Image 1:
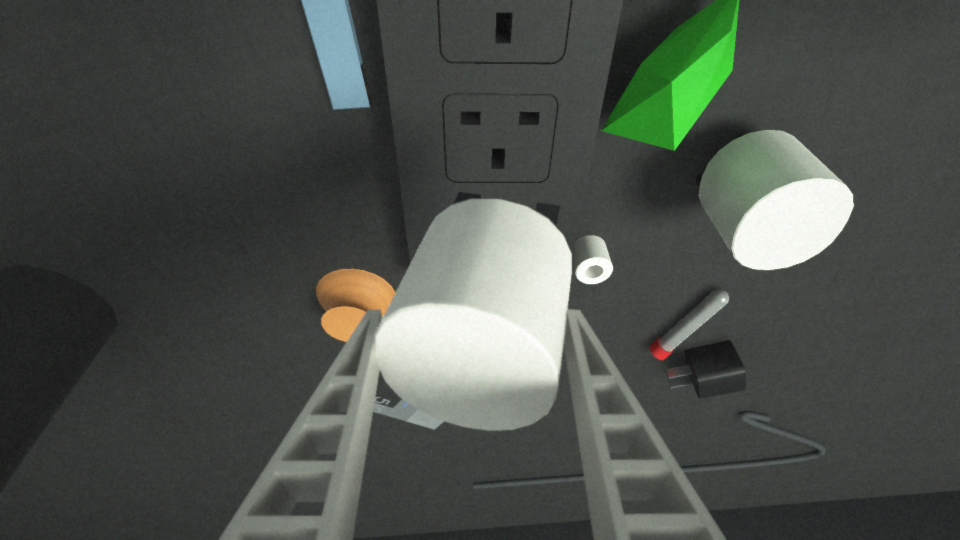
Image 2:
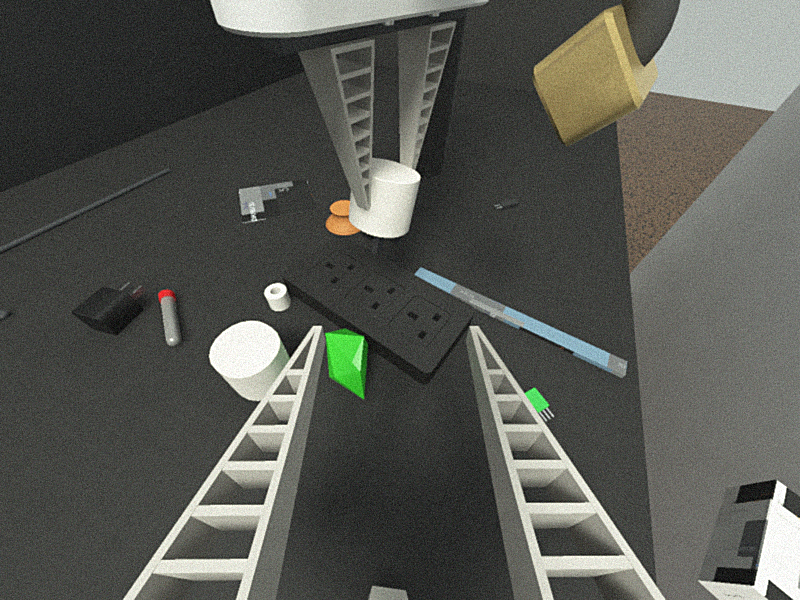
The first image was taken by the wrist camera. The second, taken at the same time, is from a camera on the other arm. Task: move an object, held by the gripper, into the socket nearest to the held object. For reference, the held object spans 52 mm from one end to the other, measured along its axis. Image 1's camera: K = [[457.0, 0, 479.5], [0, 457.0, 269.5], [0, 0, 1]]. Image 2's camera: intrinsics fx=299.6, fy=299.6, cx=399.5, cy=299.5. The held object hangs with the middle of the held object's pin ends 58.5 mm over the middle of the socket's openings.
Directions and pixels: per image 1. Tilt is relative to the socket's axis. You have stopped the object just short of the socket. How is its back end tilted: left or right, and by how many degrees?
Left, 13.0°
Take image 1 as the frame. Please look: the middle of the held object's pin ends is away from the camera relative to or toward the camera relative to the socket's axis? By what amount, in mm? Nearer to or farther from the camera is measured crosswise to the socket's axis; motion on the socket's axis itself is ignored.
Toward, 2 mm
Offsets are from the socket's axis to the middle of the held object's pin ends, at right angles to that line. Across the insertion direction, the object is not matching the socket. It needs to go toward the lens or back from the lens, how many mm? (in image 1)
Back from the lens, 2 mm.
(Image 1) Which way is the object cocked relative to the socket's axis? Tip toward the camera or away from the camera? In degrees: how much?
Away, 2.5 deg
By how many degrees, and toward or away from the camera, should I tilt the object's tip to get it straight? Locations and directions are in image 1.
2.5 degrees, toward the camera.
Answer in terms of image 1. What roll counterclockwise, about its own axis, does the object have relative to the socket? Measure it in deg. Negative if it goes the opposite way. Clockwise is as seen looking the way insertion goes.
0.0
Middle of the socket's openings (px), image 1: (498, 141)
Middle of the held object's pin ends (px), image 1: (506, 230)
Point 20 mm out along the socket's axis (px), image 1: (501, 168)
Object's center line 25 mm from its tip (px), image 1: (489, 289)
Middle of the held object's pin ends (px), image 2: (376, 242)
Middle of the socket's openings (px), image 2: (375, 292)
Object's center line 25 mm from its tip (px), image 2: (381, 210)
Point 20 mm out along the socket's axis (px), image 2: (374, 277)
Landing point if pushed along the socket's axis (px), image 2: (377, 294)
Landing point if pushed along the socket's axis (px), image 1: (499, 135)
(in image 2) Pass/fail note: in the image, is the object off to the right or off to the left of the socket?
Off to the right
